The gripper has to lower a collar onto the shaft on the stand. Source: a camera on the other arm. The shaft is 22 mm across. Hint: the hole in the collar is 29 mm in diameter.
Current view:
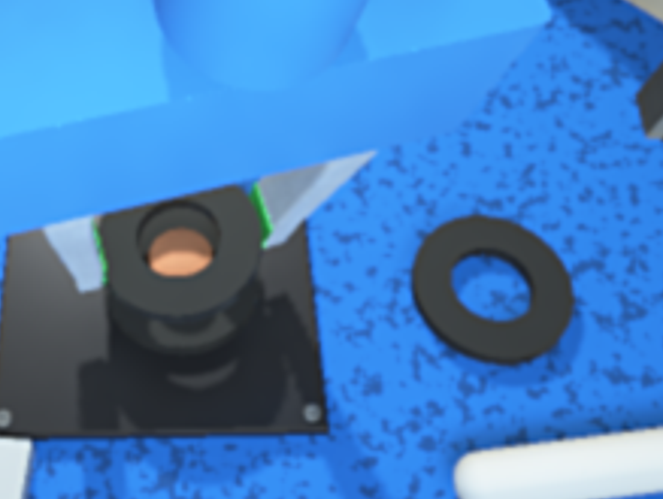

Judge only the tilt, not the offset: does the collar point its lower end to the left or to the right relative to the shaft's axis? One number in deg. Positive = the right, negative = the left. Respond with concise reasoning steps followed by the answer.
Lower end at (179, 245)
10 mm back along its center line: (177, 231)
If it were straight, that would be at (179, 230)
The difference has a component of 2.0 px to the left
At about 2.97 px/mm, that's 2.0 / 2.97 = 0.7 mm
Its back end leans asin(0.7 / 10) = 4° that way, so its lower end points to the right
Answer: +4
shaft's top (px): (181, 256)
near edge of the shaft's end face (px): (181, 284)
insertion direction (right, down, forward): [0.02, 0.63, 0.77]
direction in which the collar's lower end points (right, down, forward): [0.08, 0.59, 0.80]
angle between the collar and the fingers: 13°
